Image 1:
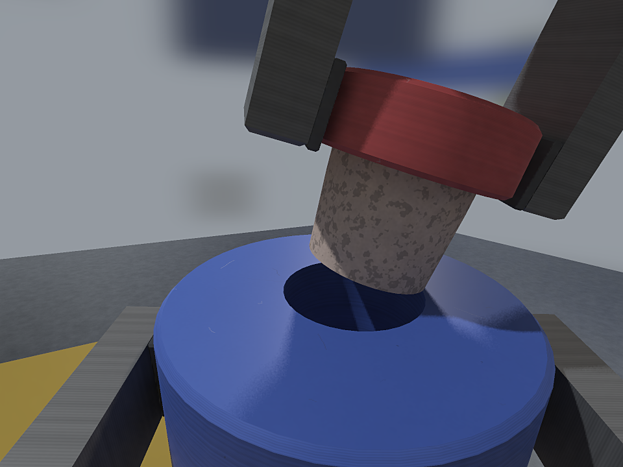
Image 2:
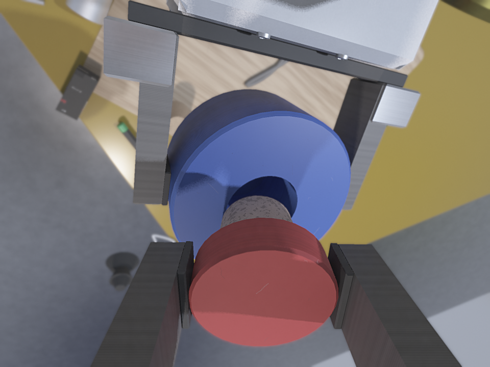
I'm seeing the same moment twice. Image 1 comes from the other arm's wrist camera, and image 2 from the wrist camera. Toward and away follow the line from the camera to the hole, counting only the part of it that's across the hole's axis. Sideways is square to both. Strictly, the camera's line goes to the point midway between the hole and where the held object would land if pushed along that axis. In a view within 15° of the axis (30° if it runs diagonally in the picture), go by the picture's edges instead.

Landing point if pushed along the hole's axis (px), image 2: (252, 218)
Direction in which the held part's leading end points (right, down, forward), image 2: [-0.01, -0.49, 0.87]
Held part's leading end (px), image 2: (256, 225)
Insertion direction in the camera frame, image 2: [-0.28, -0.50, 0.82]

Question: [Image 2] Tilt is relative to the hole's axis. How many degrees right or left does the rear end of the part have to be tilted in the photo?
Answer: 13° right.

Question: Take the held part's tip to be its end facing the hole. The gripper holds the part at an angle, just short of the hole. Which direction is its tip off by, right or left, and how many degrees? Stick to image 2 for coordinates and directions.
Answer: Right, 13 degrees
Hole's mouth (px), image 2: (262, 209)

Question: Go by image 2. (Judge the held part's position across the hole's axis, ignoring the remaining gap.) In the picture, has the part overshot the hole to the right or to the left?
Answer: It has overshot to the left.

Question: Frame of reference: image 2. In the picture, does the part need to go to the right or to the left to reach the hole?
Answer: It needs to go to the right.
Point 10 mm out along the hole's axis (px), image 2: (270, 222)
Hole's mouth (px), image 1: (352, 289)

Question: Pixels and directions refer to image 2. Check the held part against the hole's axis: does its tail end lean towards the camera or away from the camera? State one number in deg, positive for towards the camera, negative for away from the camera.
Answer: 8
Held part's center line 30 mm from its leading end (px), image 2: (261, 280)
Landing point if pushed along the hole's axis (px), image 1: (364, 280)
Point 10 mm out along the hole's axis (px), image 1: (355, 251)
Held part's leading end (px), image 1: (366, 262)

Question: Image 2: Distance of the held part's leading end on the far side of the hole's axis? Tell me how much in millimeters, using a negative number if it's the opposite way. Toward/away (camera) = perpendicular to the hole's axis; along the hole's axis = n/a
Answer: 1.7

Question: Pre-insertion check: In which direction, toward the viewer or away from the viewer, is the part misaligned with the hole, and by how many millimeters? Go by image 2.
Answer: Away from the viewer, 1.7 mm
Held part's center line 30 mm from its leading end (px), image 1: (411, 144)
